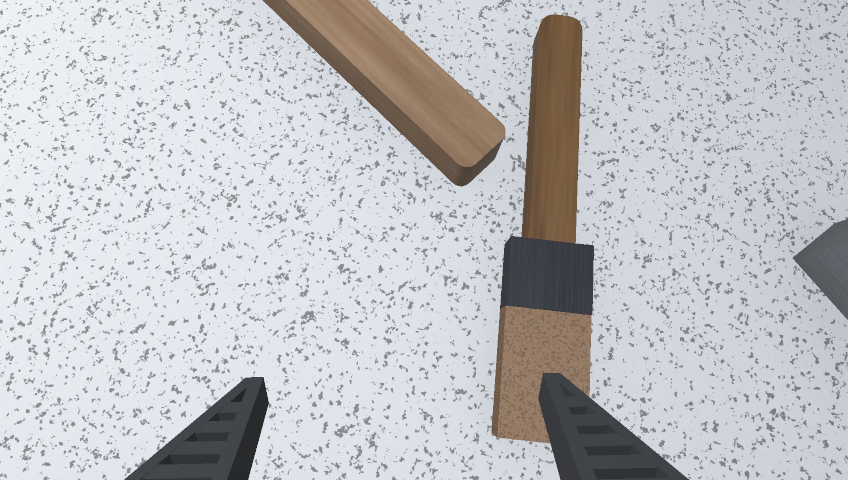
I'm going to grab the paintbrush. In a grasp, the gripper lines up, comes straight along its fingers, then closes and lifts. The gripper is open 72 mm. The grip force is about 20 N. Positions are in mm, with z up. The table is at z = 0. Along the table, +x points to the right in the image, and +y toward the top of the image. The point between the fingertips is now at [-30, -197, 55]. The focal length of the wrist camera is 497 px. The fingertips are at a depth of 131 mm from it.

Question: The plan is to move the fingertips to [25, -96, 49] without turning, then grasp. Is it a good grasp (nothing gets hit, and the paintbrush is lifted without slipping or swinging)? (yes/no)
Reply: no

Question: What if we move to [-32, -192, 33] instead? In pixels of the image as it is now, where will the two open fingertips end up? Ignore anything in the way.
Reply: [281, 371] and [516, 368]

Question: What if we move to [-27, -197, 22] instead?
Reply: [302, 385] and [523, 382]
